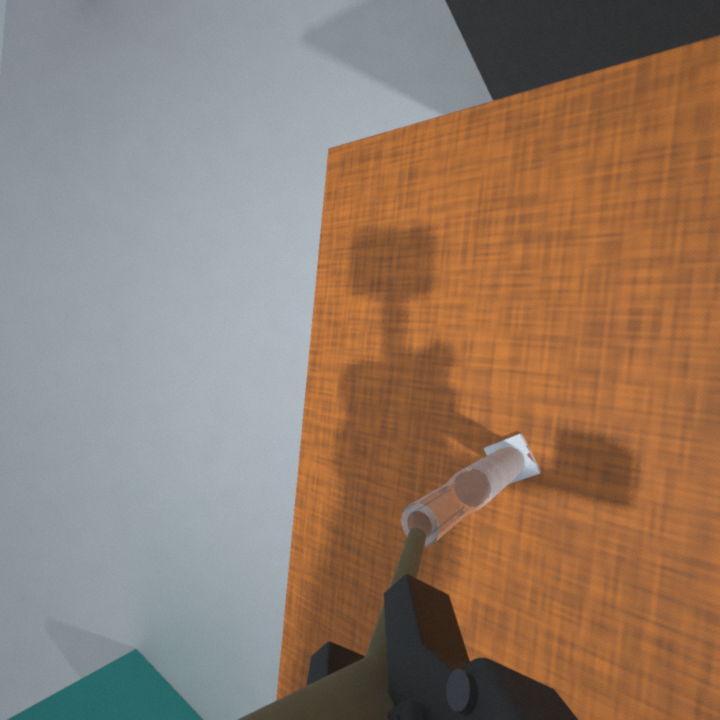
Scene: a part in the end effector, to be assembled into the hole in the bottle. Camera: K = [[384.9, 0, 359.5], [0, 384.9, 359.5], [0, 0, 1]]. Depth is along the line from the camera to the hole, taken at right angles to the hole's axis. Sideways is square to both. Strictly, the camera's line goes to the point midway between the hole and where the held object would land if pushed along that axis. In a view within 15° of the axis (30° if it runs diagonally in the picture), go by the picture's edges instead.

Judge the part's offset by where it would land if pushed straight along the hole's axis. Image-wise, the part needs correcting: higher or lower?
Higher
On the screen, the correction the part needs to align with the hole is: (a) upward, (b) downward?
(a) upward
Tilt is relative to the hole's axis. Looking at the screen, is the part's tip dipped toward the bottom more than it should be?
No
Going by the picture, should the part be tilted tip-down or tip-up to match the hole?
tip-down
